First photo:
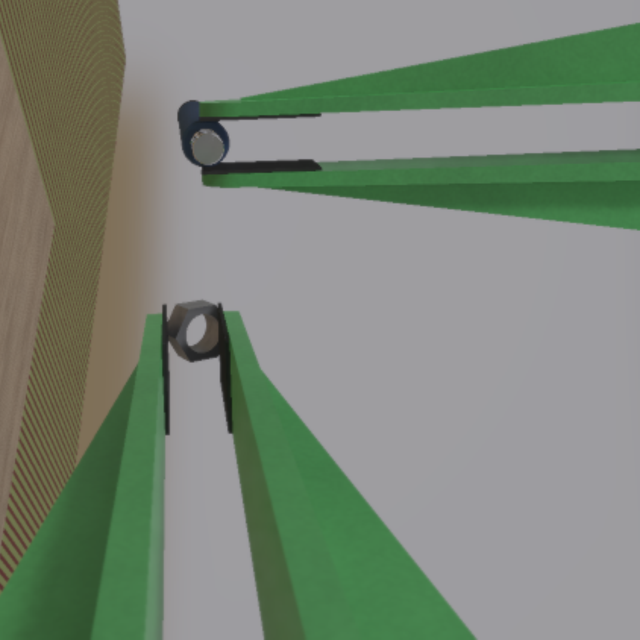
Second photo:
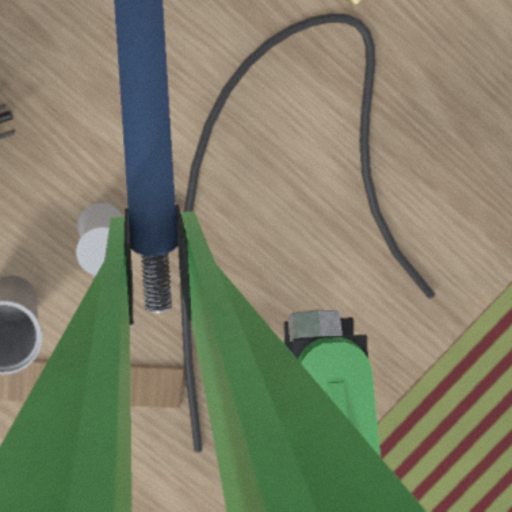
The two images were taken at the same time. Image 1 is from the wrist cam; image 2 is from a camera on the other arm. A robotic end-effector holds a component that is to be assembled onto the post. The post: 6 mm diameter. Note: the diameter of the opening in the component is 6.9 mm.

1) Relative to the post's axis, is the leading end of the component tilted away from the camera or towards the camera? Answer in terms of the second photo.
Away

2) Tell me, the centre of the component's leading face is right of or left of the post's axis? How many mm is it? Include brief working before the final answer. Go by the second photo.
Leading end at (312, 313), post at (158, 308)
Gap along the axis ≈ 4.8 mm
Pushed straight on, it lands at (311, 290)
Its miss has a component of 154.3 px right
Scale that way ≈ 4.94 px/mm
Offset = 154.3 / 4.94 = 31.2 mm
Answer: 31.2 mm right

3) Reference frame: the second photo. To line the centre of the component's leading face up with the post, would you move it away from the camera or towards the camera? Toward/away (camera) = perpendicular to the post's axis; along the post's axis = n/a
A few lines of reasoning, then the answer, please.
Leading end at (312, 313), post at (158, 308)
Gap along the axis ≈ 4.8 mm
Pushed straight on, it lands at (311, 290)
Its miss has a component of 13.8 px away from the camera
Scale that way ≈ 1.66 px/mm
Offset = 13.8 / 1.66 = 8.3 mm
Answer: Towards
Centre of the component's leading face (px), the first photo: (189, 327)
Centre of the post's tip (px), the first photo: (208, 149)
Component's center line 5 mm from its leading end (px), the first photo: (203, 333)
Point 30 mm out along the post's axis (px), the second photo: (167, 450)
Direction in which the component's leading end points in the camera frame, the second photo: [-0.03, -0.92, 0.38]
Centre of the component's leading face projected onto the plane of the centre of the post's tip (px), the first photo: (189, 319)
